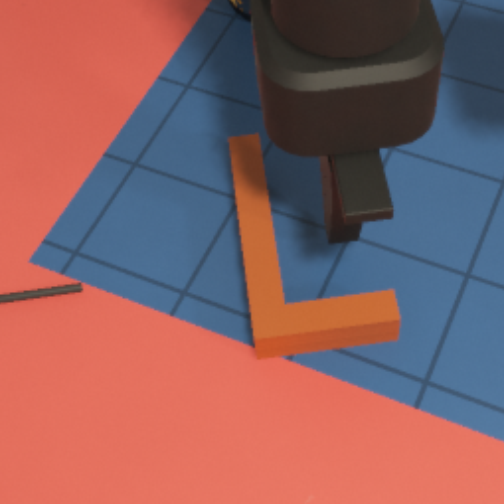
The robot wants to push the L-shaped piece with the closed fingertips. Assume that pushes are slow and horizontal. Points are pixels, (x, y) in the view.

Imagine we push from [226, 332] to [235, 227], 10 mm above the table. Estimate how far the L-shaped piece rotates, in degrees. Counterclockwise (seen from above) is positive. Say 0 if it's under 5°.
0
